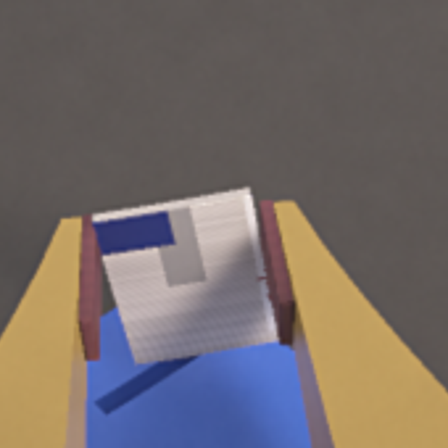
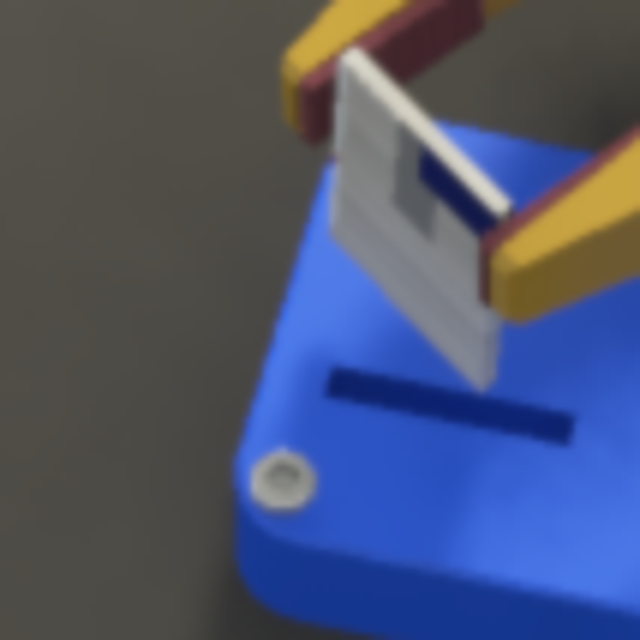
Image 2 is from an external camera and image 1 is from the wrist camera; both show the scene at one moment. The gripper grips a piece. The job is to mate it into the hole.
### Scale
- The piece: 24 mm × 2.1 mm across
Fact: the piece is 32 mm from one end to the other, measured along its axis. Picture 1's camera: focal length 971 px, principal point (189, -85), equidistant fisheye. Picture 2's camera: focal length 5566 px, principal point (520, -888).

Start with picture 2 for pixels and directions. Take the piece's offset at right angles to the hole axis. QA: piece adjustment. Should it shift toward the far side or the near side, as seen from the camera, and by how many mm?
Near side, 7.4 mm
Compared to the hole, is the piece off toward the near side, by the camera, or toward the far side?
Toward the far side, 7.4 mm.
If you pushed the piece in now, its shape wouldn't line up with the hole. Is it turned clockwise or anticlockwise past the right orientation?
It's turned clockwise past it.
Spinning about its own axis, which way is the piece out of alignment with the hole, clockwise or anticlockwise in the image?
It's out clockwise.
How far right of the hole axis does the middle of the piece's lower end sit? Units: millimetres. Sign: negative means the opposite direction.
-4.3
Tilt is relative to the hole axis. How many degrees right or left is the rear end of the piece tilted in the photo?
2° right.
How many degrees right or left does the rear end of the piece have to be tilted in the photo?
2° left.
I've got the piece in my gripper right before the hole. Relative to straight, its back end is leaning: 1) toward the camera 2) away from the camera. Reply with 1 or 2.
1
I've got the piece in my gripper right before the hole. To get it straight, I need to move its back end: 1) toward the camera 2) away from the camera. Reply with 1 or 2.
2
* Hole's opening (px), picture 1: (160, 370)
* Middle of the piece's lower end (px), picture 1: (206, 349)
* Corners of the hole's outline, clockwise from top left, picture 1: (93, 402), (210, 328), (224, 339), (106, 415)
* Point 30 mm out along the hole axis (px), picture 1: (136, 243)
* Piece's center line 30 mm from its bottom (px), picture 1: (173, 215)
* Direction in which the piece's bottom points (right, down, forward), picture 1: [0.18, 0.92, 0.35]
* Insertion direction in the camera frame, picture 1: [0.11, 0.93, 0.36]
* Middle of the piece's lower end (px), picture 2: (410, 308)
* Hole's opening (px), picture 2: (450, 405)
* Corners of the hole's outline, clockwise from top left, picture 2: (332, 364), (577, 414), (569, 447), (322, 396)
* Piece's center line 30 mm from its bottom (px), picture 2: (425, 141)
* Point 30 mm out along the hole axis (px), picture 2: (454, 226)
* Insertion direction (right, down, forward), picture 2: [-0.02, 0.74, 0.67]
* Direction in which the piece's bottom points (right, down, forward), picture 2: [-0.06, 0.70, 0.71]
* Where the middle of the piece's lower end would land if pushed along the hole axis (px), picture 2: (409, 343)
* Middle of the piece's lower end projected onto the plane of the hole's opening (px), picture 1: (209, 372)
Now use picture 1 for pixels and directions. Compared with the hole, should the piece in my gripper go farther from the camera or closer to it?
It should go farther from the camera.
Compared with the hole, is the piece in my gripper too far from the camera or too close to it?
It's too close to the camera.
